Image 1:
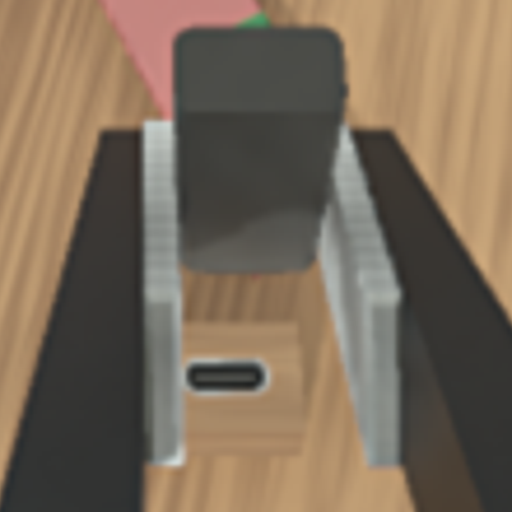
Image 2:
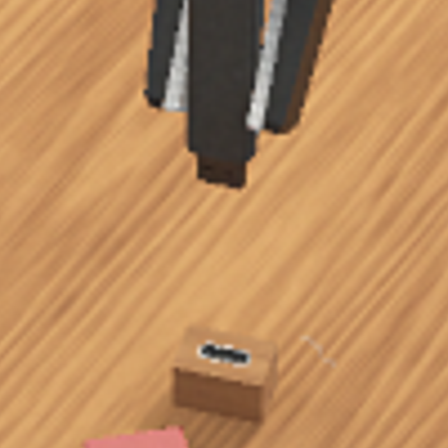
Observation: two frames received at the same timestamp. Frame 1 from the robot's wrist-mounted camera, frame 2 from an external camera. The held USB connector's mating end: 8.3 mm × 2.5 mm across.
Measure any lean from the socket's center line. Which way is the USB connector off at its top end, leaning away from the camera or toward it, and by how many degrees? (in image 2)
Away from the camera, 4°

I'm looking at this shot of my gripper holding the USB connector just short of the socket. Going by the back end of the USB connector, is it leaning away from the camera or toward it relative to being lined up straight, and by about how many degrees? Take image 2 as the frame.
Away from the camera, 4°

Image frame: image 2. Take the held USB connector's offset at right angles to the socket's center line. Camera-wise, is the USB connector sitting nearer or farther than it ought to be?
farther

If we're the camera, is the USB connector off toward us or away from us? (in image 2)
away from us

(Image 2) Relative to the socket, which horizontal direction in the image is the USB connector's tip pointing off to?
Left

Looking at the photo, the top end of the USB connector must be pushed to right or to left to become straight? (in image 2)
left
